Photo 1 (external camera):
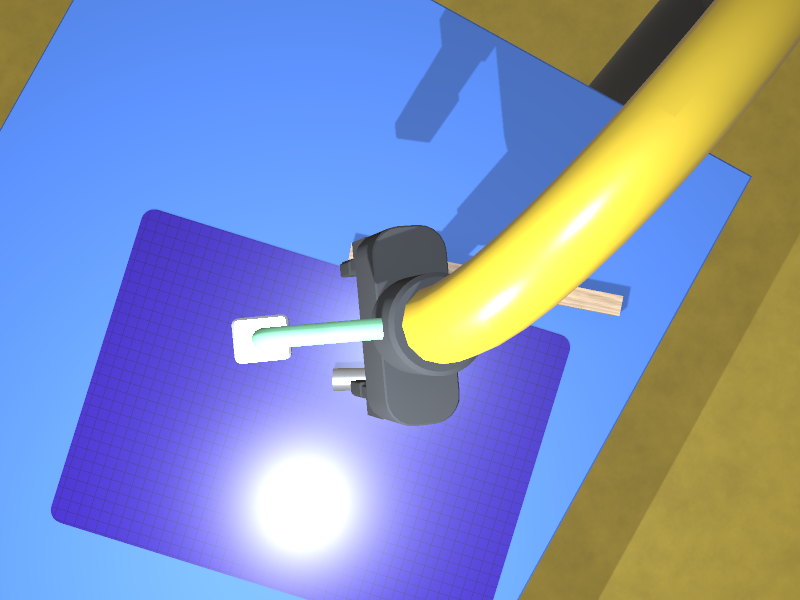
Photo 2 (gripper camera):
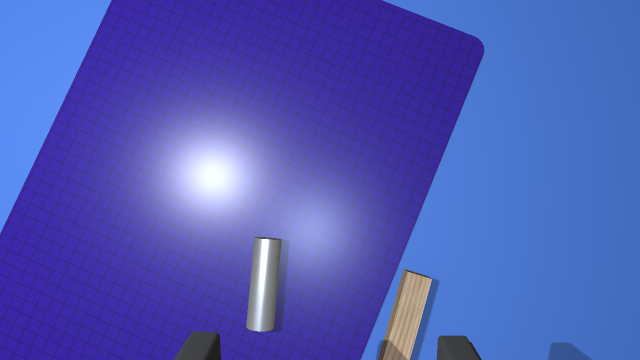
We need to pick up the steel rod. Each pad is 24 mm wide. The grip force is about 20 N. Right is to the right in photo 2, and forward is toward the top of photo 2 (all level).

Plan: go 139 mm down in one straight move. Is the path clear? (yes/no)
yes
